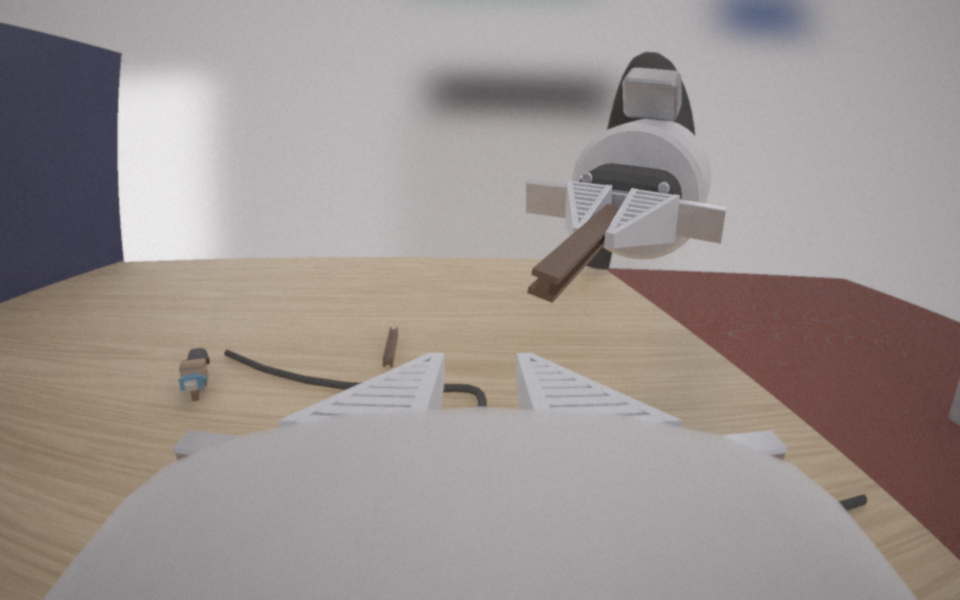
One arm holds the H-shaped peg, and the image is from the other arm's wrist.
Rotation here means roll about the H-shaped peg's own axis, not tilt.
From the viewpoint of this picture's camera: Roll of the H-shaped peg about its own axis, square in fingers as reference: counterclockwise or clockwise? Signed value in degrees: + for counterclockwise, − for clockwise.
-11
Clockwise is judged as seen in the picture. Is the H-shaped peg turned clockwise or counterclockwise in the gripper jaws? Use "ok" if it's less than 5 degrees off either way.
Clockwise
